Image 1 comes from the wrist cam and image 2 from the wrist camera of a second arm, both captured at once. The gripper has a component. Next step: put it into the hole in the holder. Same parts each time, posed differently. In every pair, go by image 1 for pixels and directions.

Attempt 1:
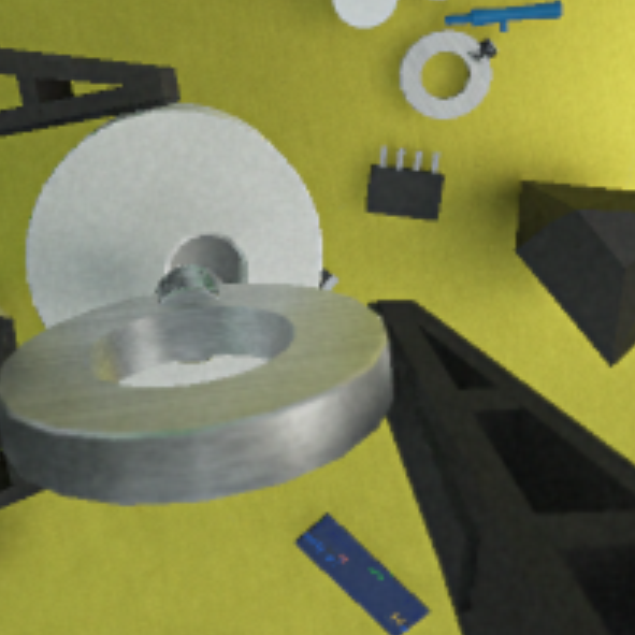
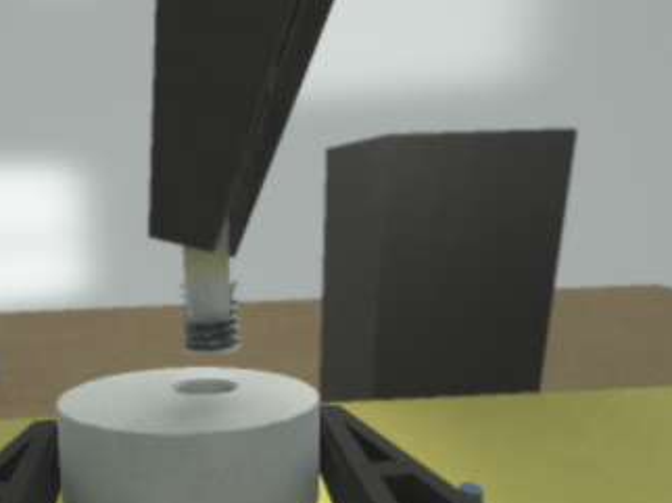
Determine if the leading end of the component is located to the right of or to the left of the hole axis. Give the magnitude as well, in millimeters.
2.5 mm left

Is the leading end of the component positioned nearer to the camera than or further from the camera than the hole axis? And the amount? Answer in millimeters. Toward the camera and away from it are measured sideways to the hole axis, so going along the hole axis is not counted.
1.5 mm further

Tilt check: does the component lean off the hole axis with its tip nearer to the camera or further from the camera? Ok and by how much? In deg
1° further
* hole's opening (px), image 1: [206, 272]
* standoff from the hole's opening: 6.7 mm

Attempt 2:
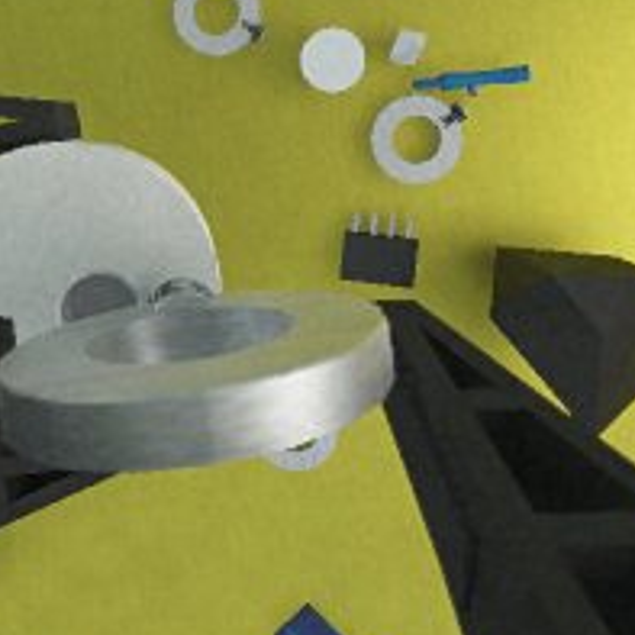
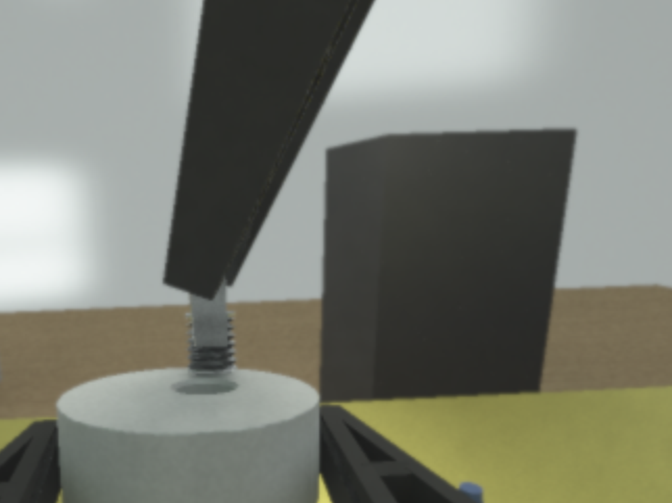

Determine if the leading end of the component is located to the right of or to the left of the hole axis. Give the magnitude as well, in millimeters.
11.2 mm right

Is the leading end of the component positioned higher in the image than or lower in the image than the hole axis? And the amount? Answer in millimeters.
0.2 mm higher

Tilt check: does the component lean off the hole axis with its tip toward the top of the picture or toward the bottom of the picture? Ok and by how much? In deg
2° down
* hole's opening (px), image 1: [98, 313]
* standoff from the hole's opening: 0.4 mm

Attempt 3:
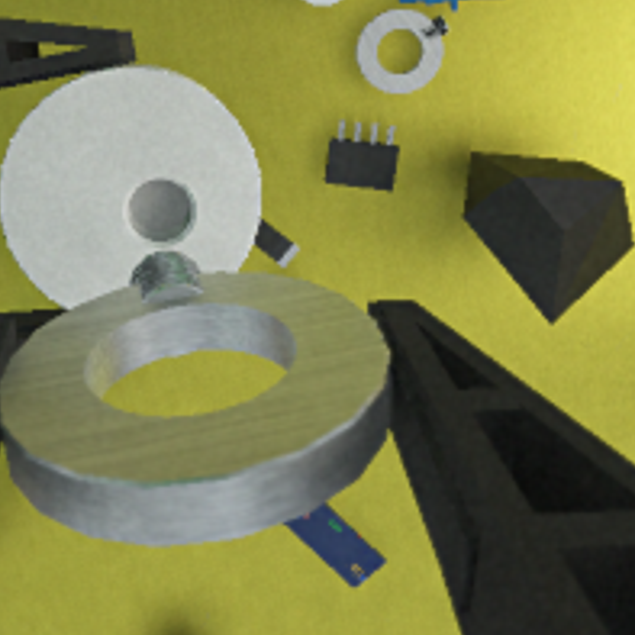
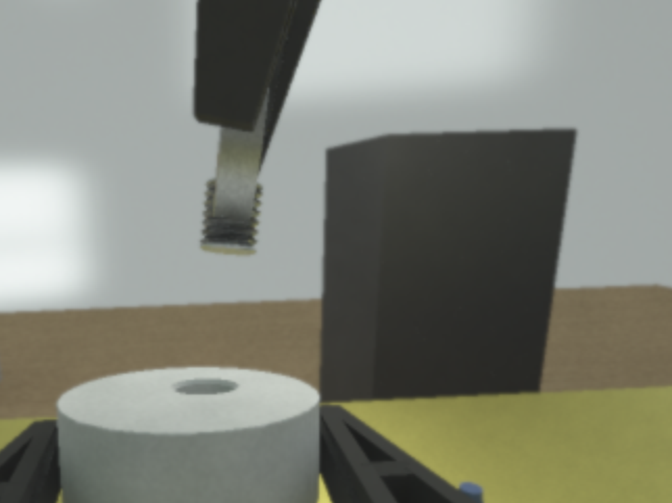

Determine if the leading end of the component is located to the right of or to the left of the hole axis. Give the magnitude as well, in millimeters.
0.5 mm right

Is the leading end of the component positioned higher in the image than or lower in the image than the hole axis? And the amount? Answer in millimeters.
4.4 mm lower

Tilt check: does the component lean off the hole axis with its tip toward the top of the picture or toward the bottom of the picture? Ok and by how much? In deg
6° up
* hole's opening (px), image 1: [159, 211]
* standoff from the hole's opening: 23.1 mm

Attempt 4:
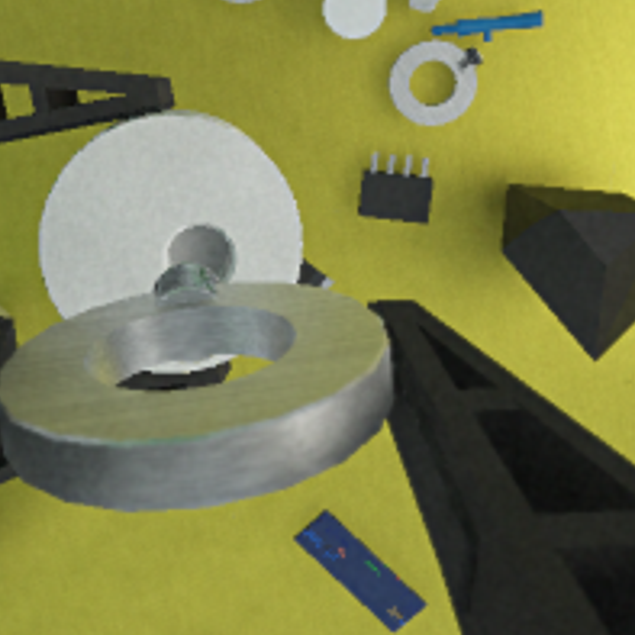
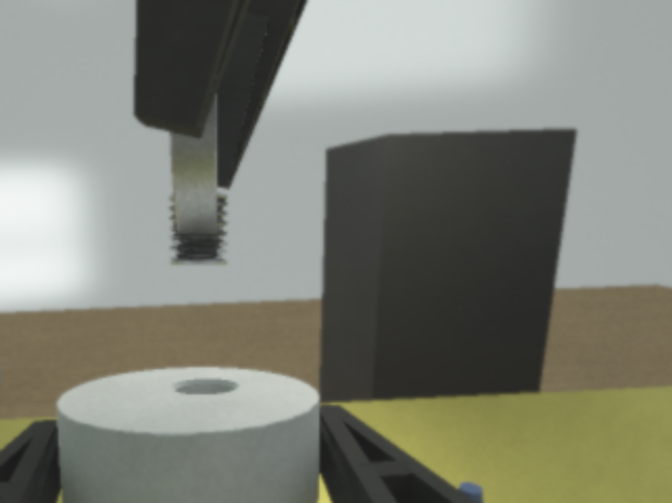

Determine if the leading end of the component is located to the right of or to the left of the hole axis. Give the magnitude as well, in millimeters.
2.1 mm left

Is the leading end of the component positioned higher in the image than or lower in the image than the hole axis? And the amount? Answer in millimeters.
0.2 mm higher

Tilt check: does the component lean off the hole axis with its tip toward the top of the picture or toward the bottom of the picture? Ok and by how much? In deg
1° up
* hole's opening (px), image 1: [199, 258]
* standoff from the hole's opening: 20.9 mm
